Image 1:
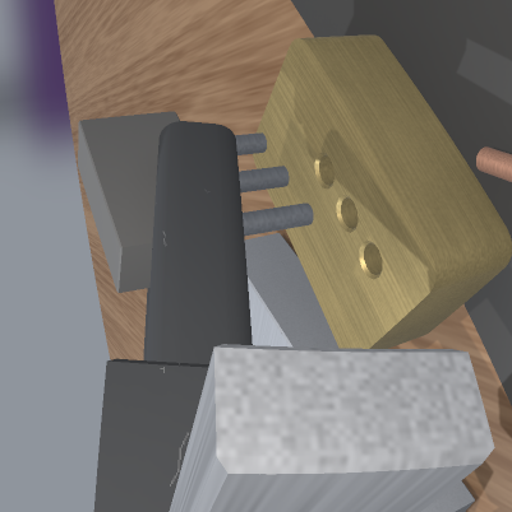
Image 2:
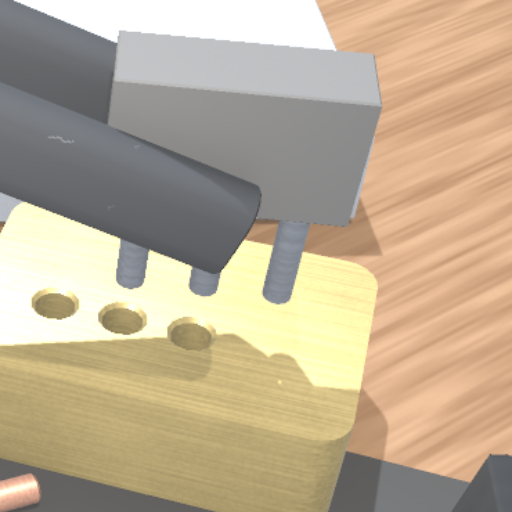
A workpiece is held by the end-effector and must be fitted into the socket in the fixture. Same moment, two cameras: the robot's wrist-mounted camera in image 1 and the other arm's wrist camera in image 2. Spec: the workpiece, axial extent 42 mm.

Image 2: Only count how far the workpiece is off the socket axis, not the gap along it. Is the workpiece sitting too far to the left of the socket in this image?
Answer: No
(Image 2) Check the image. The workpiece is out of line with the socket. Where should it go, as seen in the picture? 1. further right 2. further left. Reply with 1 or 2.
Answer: 2
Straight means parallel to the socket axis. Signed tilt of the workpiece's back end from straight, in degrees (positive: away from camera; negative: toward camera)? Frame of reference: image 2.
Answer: -2°
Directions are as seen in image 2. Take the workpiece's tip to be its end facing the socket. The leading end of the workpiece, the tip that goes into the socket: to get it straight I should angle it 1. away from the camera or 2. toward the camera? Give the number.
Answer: 2
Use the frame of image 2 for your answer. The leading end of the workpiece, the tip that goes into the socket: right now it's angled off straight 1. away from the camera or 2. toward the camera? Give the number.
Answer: 1
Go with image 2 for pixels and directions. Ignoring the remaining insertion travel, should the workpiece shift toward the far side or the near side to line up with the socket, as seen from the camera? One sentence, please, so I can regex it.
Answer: It should shift toward the far side.
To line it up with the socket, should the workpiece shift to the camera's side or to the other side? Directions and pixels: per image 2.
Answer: the other side
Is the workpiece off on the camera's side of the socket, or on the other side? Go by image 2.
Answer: the camera's side
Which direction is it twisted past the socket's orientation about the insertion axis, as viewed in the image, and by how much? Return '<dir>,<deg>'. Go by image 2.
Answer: counterclockwise,11
